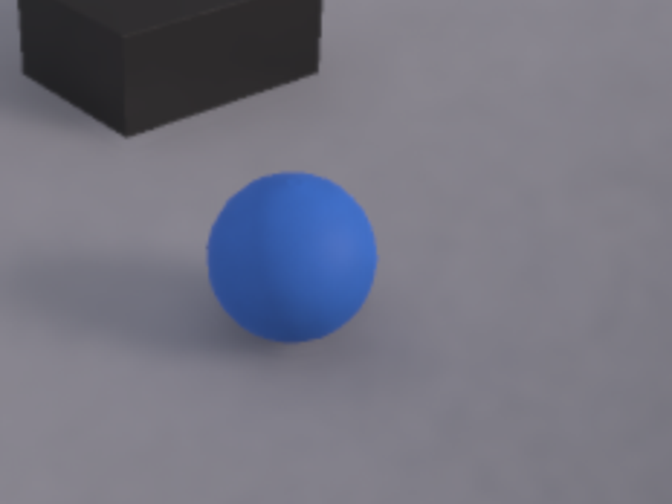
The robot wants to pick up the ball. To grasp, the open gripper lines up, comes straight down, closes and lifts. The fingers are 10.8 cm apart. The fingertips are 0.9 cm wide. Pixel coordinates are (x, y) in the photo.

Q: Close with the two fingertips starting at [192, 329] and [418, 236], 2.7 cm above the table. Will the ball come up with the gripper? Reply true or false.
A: true
